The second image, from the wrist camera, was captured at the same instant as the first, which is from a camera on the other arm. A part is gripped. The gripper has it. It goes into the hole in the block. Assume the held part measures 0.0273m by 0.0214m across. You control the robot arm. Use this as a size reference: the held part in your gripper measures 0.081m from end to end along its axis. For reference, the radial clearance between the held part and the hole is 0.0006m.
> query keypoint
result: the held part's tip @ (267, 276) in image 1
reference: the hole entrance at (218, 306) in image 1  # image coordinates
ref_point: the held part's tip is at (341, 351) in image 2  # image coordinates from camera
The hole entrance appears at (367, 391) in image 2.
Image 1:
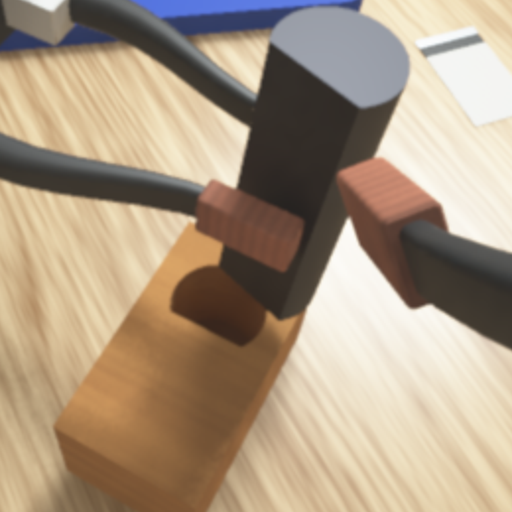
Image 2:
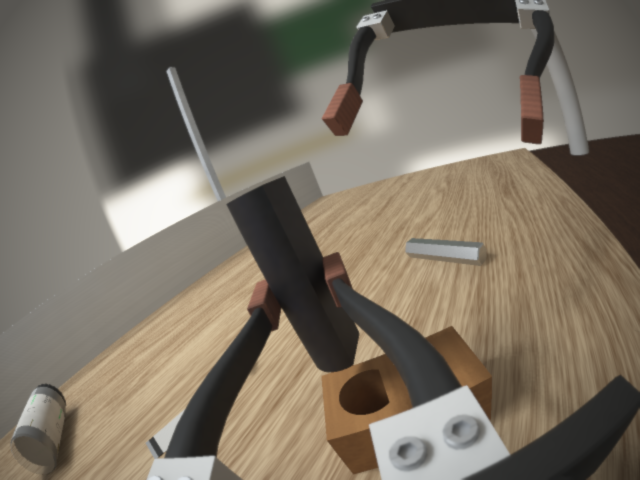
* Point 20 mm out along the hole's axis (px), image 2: (354, 363)
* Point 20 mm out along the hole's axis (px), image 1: (223, 272)
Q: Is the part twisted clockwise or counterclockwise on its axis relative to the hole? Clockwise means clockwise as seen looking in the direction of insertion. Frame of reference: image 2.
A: Clockwise
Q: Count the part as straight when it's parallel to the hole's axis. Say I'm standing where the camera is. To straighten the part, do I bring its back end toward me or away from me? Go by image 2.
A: Toward
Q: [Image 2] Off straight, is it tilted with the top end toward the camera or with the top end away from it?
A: Top away
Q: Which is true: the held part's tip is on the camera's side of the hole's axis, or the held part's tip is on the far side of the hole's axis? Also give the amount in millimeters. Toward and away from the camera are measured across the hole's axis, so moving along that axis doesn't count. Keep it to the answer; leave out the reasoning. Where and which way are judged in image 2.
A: 11.6 mm to the far side
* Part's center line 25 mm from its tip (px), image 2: (318, 309)
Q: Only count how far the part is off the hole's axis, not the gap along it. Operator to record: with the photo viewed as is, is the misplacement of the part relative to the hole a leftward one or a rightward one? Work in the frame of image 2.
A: Leftward
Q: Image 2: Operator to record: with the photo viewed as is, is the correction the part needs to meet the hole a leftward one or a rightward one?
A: Rightward
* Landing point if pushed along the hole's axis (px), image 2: (354, 379)
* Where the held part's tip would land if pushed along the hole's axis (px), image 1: (259, 310)
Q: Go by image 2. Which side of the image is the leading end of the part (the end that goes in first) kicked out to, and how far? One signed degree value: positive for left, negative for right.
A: -2.8°
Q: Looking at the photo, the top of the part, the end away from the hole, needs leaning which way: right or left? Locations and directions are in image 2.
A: right
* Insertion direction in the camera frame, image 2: [0.36, 0.88, 0.31]
